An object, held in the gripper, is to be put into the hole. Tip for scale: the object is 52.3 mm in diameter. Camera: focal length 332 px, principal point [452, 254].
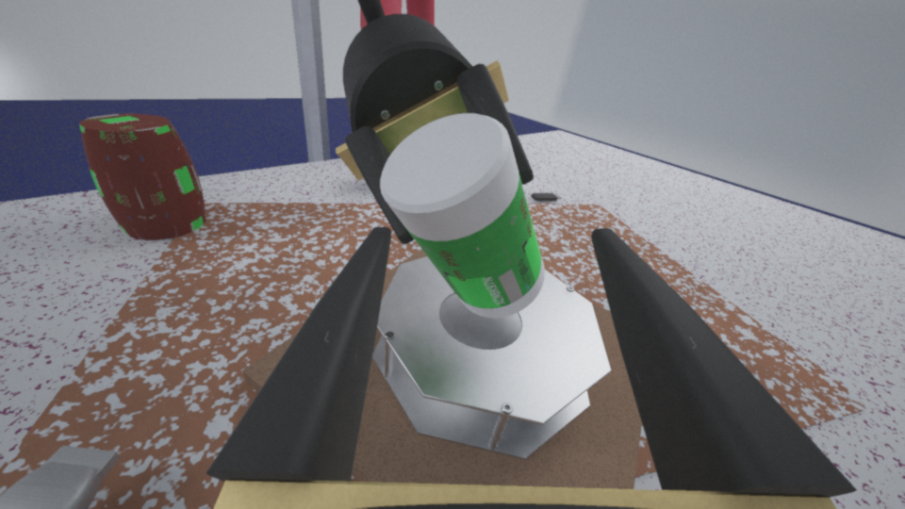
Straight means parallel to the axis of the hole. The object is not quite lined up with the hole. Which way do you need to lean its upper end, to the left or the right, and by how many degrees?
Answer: To the right, 21°

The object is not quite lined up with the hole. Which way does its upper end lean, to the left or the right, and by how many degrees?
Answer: To the left, 21°

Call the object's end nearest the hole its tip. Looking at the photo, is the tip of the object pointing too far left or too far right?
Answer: It's pointing too far right.

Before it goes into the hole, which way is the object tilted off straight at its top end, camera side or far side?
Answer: Camera side

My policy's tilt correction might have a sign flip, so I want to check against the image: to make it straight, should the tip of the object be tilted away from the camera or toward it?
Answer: The tip should be tilted toward the camera.

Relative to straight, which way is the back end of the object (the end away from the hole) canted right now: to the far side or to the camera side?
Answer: Camera side

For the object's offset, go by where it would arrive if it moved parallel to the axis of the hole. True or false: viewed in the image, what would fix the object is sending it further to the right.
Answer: False
